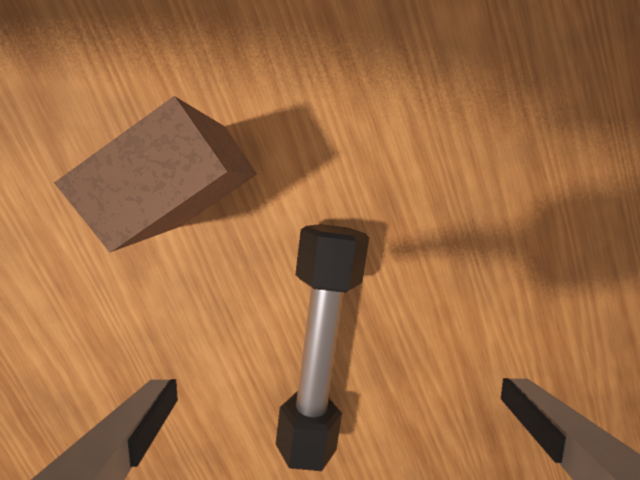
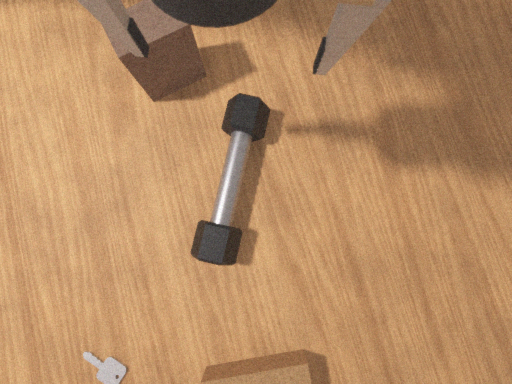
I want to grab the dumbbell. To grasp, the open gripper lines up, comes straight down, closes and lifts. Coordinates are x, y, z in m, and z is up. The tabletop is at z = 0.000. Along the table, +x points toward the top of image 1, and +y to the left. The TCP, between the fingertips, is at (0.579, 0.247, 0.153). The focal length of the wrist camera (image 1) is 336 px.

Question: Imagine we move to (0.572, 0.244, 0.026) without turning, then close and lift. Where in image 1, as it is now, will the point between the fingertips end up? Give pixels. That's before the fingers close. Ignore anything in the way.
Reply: (329, 286)

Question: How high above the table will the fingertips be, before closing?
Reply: 0.026 m

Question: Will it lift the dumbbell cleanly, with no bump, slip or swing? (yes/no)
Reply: no

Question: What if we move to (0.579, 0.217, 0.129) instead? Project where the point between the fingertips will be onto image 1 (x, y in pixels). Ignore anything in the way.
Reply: (409, 351)

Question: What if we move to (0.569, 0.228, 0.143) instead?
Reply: (388, 394)

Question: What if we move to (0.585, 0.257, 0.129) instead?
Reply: (310, 337)

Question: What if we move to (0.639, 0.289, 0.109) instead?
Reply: (235, 197)

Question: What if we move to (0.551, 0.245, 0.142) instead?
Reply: (340, 435)

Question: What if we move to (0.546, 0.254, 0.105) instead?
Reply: (316, 389)

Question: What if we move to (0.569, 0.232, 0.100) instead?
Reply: (360, 338)
